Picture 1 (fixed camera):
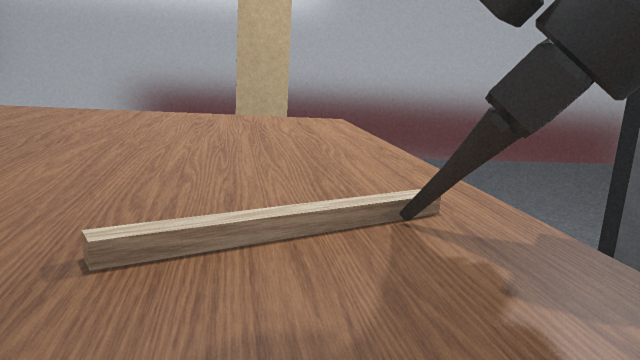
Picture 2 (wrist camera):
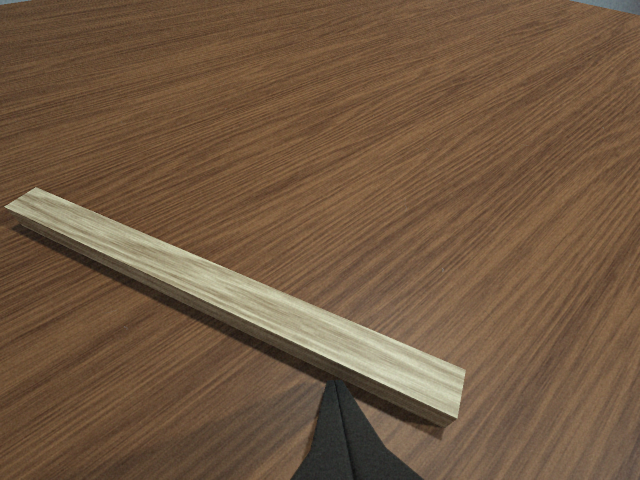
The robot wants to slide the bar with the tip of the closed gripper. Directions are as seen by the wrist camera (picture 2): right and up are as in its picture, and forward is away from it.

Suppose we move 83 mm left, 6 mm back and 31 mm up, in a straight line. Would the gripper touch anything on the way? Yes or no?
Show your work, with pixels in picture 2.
Path of the gripper's tip: (334, 389) to (141, 323)
Height above the table: 5 mm to 28 mm
Nothing is in the way.
Answer: No

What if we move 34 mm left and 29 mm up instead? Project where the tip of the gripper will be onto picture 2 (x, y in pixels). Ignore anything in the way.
(258, 324)

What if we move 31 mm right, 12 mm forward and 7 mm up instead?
(398, 362)
